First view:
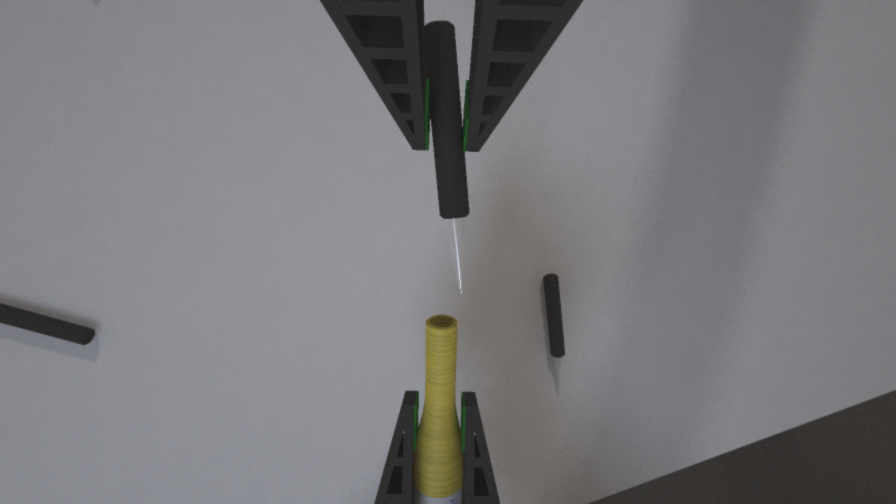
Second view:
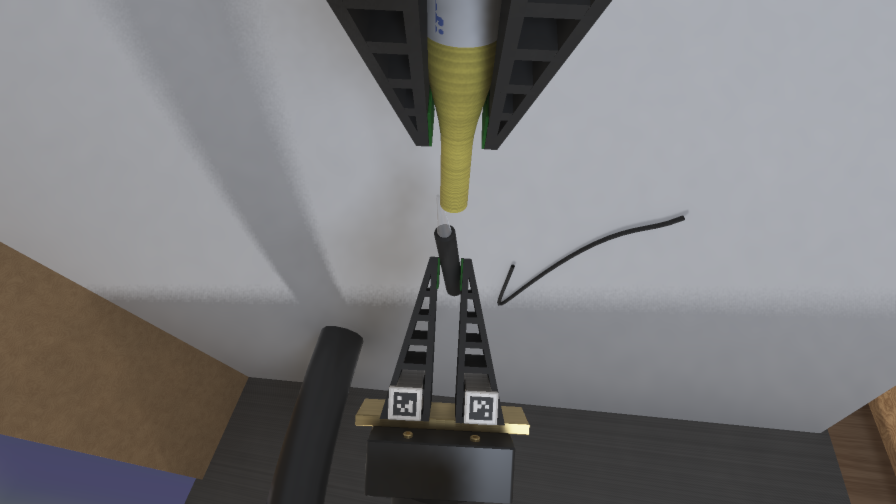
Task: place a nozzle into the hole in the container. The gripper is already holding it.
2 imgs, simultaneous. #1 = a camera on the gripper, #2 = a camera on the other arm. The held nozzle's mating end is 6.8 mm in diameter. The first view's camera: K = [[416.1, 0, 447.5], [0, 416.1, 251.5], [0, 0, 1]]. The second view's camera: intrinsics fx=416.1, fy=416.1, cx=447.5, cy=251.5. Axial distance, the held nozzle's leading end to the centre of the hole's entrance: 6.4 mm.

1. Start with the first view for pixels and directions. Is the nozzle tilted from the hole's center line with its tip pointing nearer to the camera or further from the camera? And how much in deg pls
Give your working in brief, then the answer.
If it were straight, the nozzle would be seen about 66° from end-on
It's seen about 73° from end-on
Its rear end leans 73 - 66 = 7° further from the camera, so its tip points nearer to the camera
Answer: 7° nearer
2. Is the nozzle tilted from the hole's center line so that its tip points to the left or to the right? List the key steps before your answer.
Tip at [461, 291]
50 mm back along its center line: [449, 152]
If it were straight, that would be at [466, 152]
The difference has a component of 17.6 px to the left
At about 2.98 px/mm, that's 17.6 / 2.98 = 5.9 mm
Its rear end leans asin(5.9 / 50) = 7° that way, so its tip points to the right
Answer: Right
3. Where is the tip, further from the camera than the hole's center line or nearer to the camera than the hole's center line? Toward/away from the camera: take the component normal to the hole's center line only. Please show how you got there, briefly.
The first view: tip at [461, 291], hole at [441, 321]
The second view: tip at [438, 195], hole at [453, 203]
Let g be the gap along the axis, d the offset away from the first view's camera, and s the offset to the right in the first view
s ≈ 6.7 mm
In the first view it looks 10.8 mm out along the axis: 0.88 g + 0.47 d - 0.01 s = 10.8
In the second view it looks -3.2 mm out along the axis: 0.71 g - 0.7 d + 0.02 s = -3.2
Solving: g = 6.4 mm, d = 11.2 mm
Answer: Further
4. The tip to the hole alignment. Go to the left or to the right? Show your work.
Tip at [461, 291], hole at [441, 321]
Gap along the axis ≈ 6.4 mm
Pushed straight in, it lands at [460, 307]
Its miss has a component of 18.6 px to the right
Scale that way ≈ 2.79 px/mm
Offset = 18.6 / 2.79 = 6.7 mm
Answer: Left
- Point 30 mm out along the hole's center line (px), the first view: [443, 238]
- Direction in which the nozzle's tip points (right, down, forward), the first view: [0.09, 0.98, 0.19]
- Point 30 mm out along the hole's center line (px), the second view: [451, 250]
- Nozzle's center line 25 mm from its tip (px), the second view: [443, 228]
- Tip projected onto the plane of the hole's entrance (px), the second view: [438, 184]
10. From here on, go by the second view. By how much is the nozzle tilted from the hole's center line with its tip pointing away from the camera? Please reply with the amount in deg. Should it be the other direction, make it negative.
-7
